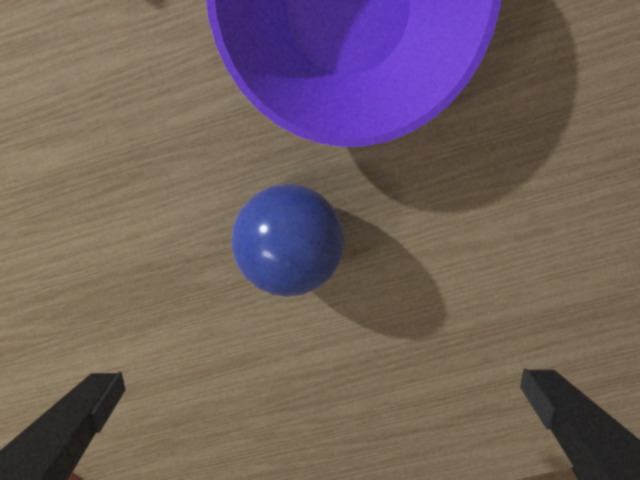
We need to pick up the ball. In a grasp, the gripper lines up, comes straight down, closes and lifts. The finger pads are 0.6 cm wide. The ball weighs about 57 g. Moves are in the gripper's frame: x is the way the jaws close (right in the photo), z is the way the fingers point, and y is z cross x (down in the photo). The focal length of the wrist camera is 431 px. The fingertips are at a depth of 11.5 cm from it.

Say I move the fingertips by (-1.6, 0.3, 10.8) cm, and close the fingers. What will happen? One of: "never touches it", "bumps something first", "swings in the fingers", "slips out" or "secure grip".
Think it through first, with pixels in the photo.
Open fingertips: (183, 242) and (395, 240)
Their height above the table: 3.1 cm
Way in: clear.
The fingers overlap it by 2.6 cm from their tips.
Width at the pads: 5.6 cm
Once gripped, the pads press on it about 10° from head-on.
Weight: about 57 g
Center of mass: (288, 240), 0.1 cm horizontally from the middle of where it's gripped
The pads can hold that.
Answer: secure grip

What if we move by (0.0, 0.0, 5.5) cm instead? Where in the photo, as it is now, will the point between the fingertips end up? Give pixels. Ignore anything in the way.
(321, 284)
